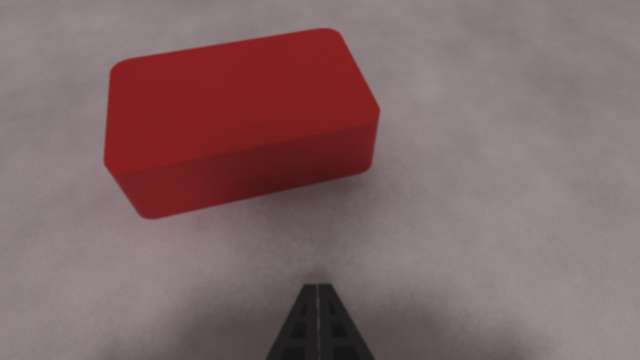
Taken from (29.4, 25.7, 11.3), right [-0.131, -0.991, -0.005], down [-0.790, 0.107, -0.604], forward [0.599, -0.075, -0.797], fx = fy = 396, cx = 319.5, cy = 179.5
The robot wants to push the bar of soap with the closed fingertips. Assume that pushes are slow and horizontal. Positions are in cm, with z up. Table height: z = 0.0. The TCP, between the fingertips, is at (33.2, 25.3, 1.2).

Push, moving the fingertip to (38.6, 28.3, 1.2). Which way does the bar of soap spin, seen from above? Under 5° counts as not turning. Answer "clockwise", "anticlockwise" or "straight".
clockwise
